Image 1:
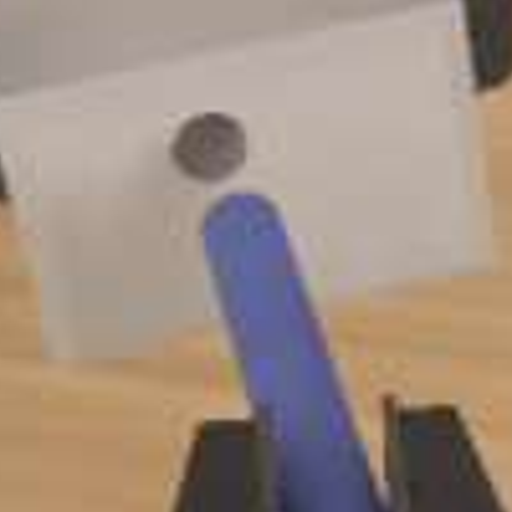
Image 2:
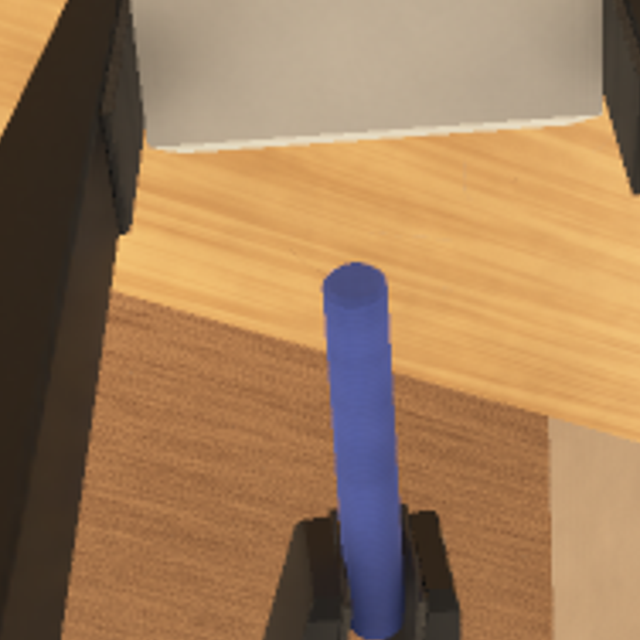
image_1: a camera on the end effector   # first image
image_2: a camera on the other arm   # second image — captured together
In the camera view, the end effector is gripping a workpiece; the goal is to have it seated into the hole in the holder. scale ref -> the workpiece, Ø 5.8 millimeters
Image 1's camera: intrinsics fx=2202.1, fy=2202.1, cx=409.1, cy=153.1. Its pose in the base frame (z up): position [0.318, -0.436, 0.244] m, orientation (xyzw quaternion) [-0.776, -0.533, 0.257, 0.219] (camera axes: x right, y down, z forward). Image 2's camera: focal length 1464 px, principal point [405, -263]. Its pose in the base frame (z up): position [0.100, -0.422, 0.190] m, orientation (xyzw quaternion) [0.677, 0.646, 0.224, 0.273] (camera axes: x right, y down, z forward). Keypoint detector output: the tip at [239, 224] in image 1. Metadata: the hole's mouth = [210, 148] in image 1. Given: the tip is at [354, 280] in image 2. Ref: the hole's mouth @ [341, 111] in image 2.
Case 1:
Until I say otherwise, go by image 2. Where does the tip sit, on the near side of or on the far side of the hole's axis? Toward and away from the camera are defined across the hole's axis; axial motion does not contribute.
near side

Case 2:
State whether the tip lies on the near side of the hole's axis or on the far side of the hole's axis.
near side
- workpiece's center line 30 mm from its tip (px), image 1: [317, 464]
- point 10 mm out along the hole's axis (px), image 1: [229, 207]
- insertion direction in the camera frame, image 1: [-0.22, -0.44, 0.87]
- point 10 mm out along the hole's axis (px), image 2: [348, 208]
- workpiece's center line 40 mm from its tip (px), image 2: [376, 616]
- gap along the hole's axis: 16.2 mm
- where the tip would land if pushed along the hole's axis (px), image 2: [344, 123]
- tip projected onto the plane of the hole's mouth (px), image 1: [208, 126]
